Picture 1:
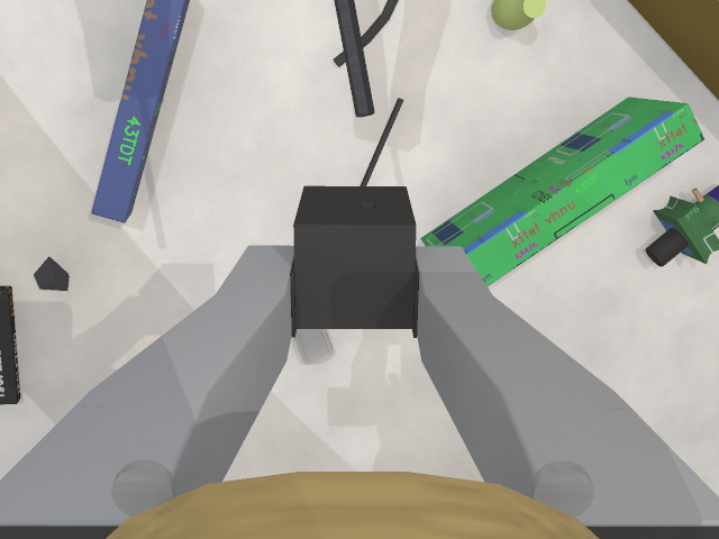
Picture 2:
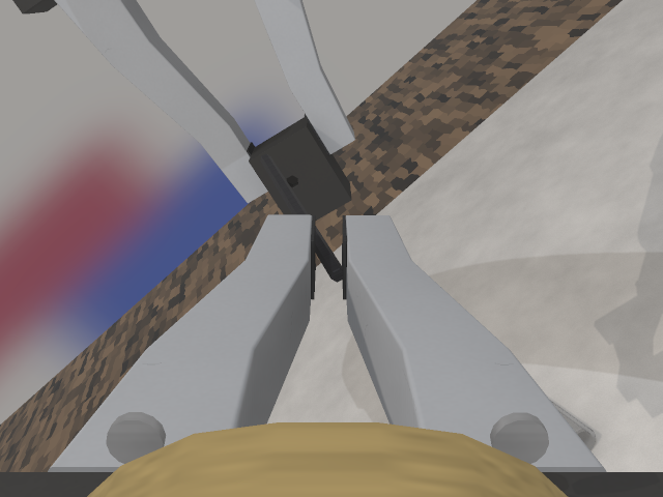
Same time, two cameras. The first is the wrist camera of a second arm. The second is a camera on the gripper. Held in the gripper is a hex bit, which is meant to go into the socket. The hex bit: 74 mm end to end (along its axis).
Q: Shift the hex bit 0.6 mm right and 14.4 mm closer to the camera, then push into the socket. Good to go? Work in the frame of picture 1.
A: No. That move goes the wrong way. Tilt the hex bit's rear end 11° right and 14° closer to the camera, pivoting on its leading end. Twist it 10° counterclockwise, as seen from its rear end. Shift the hex bit 0.6 mm right and 14.4 mm farther from the camera. Then push it straight in.
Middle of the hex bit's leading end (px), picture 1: x=365, y=115
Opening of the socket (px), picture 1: x=367, y=205
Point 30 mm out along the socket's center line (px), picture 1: x=369, y=49
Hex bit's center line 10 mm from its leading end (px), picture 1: x=354, y=57
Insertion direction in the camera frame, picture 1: [-0.01, 0.94, 0.34]
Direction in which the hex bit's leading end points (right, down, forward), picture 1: [0.19, 0.98, 0.11]
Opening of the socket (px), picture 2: x=292, y=181
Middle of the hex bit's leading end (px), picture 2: x=265, y=158
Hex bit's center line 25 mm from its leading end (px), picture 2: x=284, y=189
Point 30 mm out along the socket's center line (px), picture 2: x=287, y=209
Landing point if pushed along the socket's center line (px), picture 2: x=270, y=144
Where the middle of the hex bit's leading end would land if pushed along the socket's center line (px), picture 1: x=364, y=226
